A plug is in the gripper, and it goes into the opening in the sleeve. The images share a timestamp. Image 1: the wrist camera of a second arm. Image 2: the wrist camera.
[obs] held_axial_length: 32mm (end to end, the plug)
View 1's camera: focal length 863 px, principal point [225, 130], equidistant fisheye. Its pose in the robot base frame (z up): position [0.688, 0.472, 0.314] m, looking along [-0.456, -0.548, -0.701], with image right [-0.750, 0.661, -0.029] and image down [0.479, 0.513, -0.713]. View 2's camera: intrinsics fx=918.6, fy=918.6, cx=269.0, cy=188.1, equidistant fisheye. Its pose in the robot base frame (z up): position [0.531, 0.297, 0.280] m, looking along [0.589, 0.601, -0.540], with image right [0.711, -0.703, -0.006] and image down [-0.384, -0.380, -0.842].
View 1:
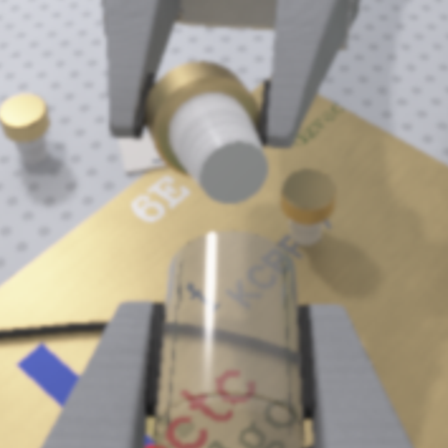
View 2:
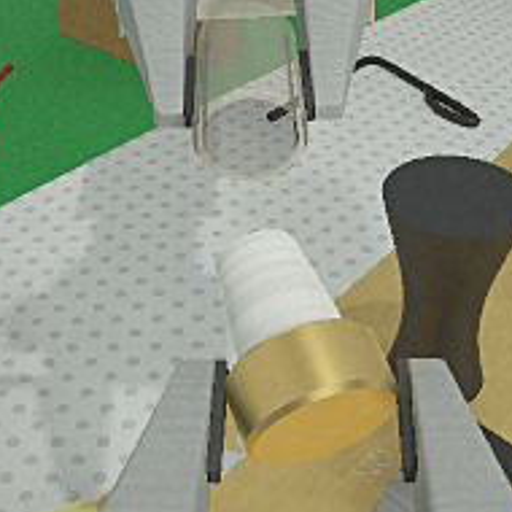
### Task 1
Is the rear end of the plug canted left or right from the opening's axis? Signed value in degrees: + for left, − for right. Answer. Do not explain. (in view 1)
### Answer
16

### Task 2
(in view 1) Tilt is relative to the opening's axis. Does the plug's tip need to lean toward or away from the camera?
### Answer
It needs to lean away from the camera.

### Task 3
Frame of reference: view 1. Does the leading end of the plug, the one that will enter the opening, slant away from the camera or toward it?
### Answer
toward

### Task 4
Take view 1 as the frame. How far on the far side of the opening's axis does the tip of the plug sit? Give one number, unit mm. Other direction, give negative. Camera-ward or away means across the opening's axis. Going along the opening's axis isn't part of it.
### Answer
1.9

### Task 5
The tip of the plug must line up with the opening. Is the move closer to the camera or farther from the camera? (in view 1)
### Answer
Closer
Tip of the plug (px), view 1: [234, 173]
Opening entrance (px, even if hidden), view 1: [232, 275]
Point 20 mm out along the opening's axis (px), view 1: [233, 198]
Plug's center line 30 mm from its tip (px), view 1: [198, 113]
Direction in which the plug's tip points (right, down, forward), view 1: [0.26, 0.42, -0.87]
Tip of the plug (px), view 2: [255, 257]
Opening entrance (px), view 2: [250, 138]
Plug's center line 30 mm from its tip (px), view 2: [320, 414]
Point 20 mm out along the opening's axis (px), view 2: [253, 209]
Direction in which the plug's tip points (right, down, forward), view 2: [-0.33, -0.74, 0.59]
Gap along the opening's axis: 29.7 mm
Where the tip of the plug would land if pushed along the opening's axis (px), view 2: [250, 146]
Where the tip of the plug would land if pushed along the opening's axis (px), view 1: [232, 282]
